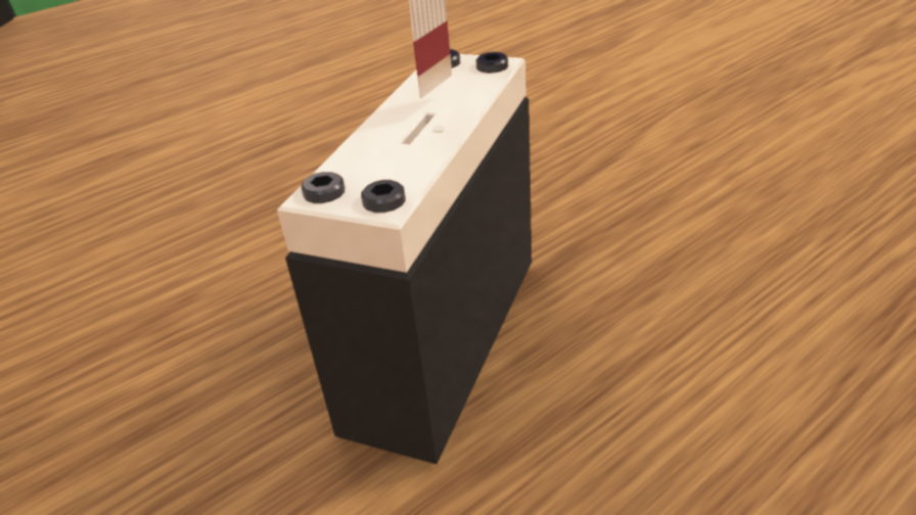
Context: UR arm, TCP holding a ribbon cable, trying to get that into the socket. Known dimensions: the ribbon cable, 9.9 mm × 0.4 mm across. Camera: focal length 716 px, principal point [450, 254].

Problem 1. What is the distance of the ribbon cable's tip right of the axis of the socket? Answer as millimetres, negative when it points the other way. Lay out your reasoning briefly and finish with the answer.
Tip at [436, 86], socket at [417, 127]
Gap along the axis ≈ 3.6 mm
Pushed straight in, it lands at [438, 105]
Its miss has a component of 22.5 px right
Scale that way ≈ 5.78 px/mm
Offset = 22.5 / 5.78 = 3.9 mm
Answer: 3.9
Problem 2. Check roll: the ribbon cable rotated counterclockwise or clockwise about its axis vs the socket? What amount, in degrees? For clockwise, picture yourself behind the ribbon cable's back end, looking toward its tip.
clockwise, 11 degrees
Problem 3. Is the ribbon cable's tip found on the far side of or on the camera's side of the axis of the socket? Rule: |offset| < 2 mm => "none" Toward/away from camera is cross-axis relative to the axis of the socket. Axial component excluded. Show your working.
Tip at [436, 86], socket at [417, 127]
Gap along the axis ≈ 3.6 mm
Pushed straight in, it lands at [438, 105]
Its miss has a component of 20.3 px away from the camera
Scale that way ≈ 2.56 px/mm
Offset = 20.3 / 2.56 = 7.9 mm
Answer: far side
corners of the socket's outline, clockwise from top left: [426, 113], [434, 113], [409, 143], [400, 142]
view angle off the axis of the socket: 63 degrees
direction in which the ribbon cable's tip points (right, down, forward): [0.08, 0.79, 0.61]
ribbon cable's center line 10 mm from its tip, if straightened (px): [430, 30]
